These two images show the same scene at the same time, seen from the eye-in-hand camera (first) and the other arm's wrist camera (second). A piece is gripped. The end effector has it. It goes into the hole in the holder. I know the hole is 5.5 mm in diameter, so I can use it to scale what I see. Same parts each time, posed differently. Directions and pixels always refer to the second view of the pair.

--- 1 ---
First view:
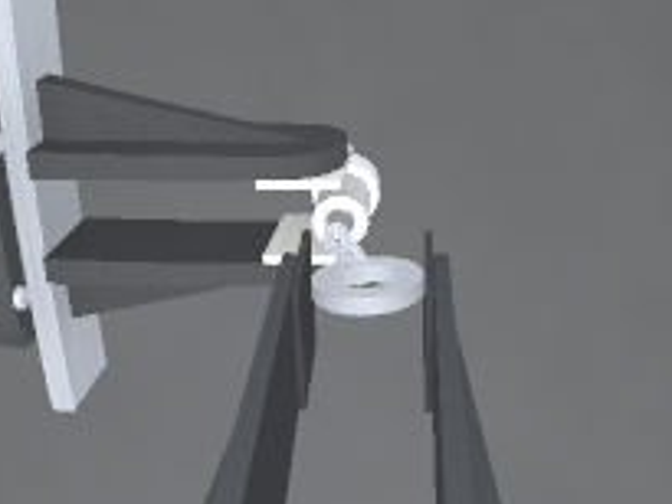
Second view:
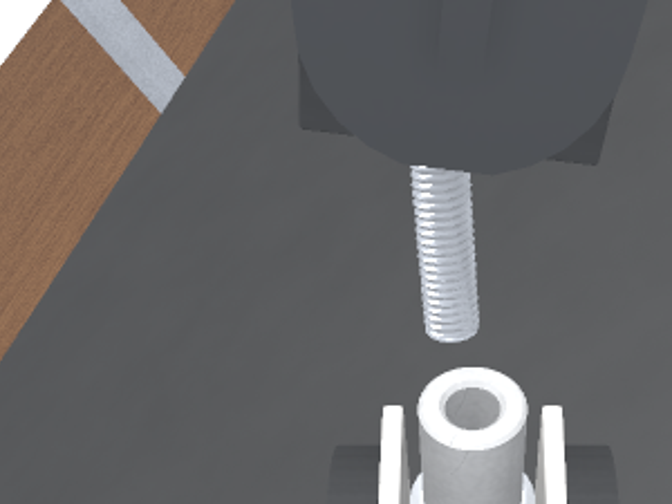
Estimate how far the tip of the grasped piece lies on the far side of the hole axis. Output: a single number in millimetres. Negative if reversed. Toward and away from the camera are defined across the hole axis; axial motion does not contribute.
0.1
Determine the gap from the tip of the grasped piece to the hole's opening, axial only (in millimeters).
10.2 mm

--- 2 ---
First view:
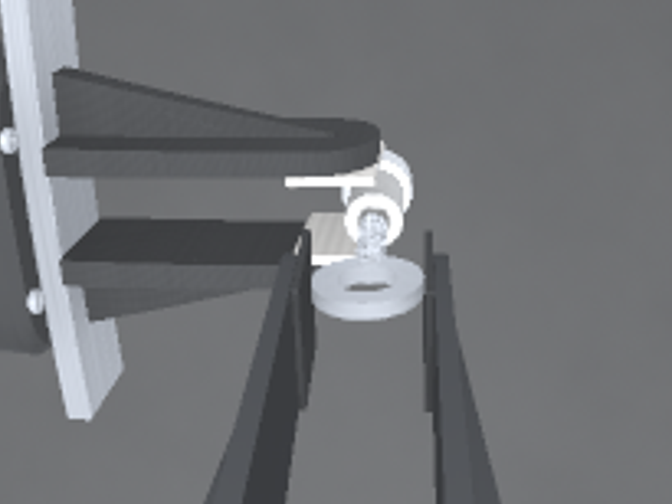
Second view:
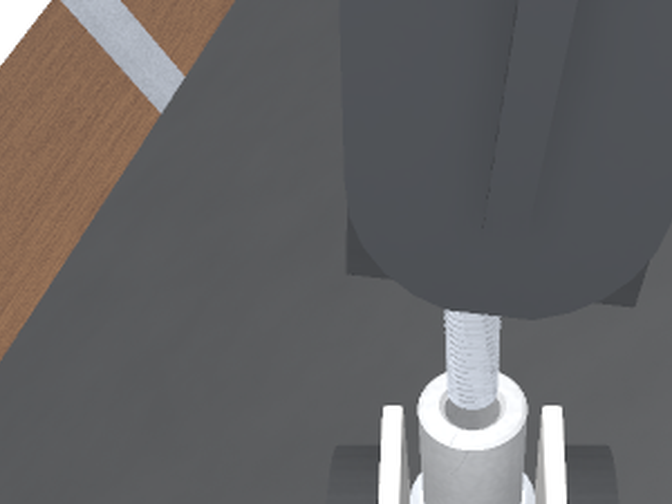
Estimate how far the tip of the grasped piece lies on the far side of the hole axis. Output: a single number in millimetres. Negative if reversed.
0.0
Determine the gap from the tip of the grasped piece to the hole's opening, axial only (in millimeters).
1.9 mm

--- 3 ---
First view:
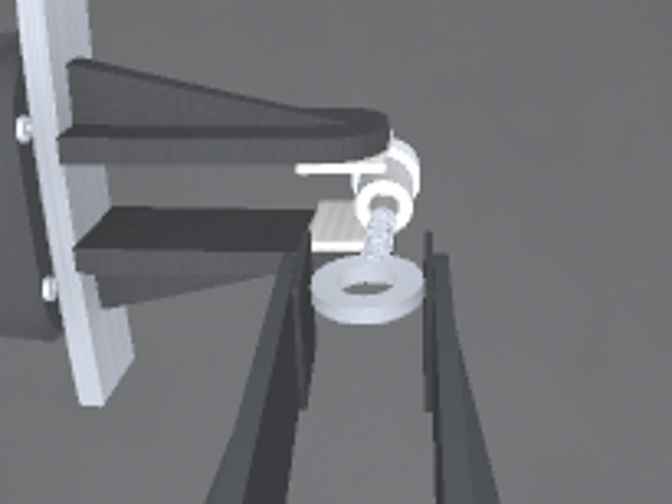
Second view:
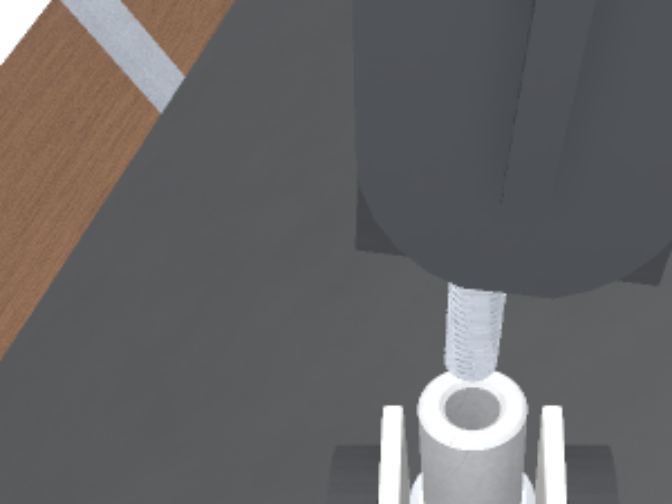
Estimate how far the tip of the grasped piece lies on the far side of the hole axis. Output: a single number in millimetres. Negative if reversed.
0.1
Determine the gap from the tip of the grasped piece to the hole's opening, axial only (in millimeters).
6.0 mm

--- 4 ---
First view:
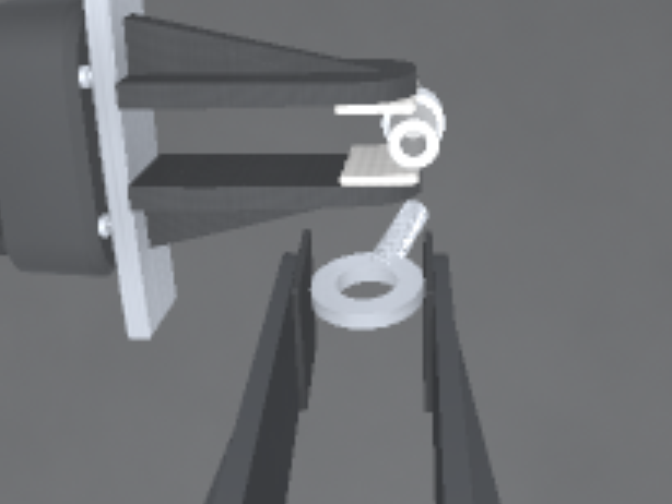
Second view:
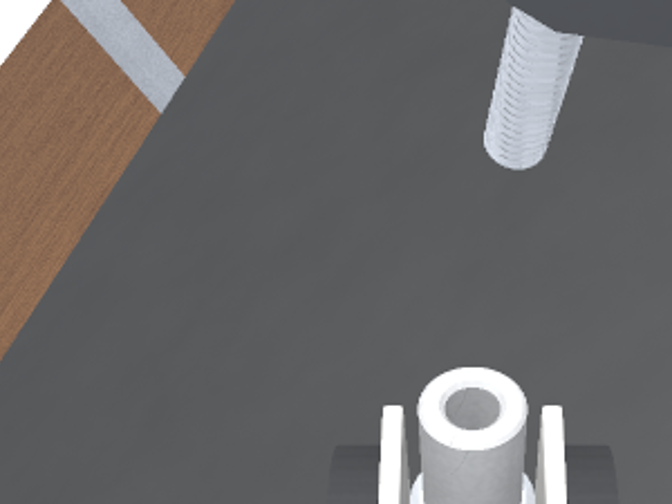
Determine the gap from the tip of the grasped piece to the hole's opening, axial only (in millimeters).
30.1 mm
